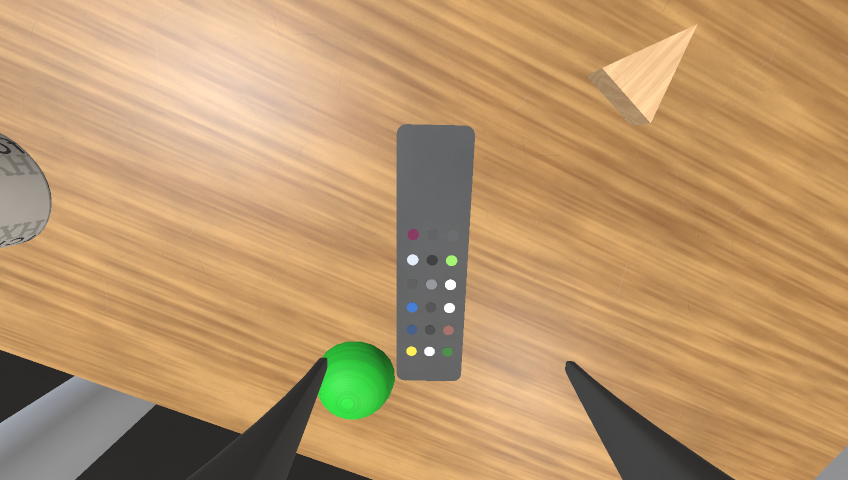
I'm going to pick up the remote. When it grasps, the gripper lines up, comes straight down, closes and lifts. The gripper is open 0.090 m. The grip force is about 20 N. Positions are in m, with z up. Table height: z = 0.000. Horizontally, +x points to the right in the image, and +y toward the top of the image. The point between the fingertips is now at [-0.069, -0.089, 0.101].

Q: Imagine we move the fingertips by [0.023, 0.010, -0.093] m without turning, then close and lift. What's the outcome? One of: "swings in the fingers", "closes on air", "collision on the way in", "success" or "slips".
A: collision on the way in

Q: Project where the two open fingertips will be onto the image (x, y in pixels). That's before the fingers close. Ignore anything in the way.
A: [402, 260] and [541, 262]

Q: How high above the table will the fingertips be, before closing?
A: 0.008 m
